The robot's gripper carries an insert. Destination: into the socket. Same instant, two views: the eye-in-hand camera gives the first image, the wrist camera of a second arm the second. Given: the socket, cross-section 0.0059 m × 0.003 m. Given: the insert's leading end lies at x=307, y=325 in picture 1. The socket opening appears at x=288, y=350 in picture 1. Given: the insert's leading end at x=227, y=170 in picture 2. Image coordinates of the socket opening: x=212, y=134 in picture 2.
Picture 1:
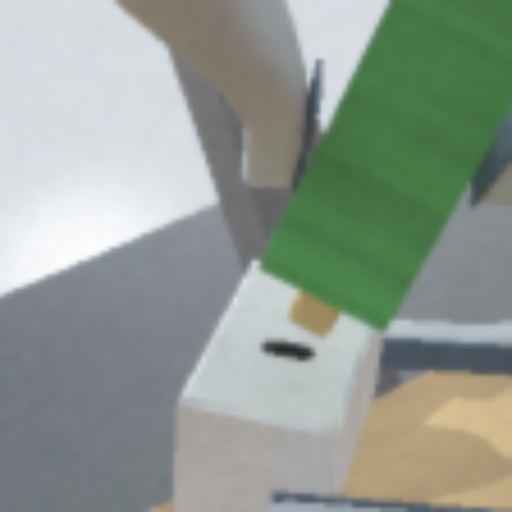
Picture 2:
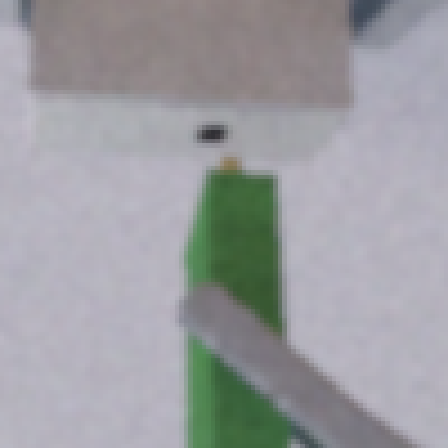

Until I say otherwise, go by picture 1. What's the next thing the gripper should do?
Tilt the insert's tail end 18° left and 2° to the far side, pivoting on its tip. Move the insert 1.9 mm left and 1.7 mm to the far side. Then guide it straight in.
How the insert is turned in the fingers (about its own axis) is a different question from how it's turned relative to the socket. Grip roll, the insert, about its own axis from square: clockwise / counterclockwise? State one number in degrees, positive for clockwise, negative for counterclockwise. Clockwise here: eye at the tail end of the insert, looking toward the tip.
15
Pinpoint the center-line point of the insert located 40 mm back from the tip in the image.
x=471, y=14
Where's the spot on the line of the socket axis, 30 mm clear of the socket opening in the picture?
x=311, y=103
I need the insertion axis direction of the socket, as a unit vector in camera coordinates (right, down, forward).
[-0.09, 0.84, 0.54]
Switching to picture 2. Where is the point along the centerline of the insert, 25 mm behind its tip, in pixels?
x=234, y=386
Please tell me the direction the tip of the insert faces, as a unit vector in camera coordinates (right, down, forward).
[0.03, -0.83, 0.56]
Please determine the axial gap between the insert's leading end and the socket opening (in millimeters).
4.5 mm
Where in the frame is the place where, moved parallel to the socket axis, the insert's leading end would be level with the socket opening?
x=227, y=128
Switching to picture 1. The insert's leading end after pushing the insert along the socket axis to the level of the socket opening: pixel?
x=303, y=359
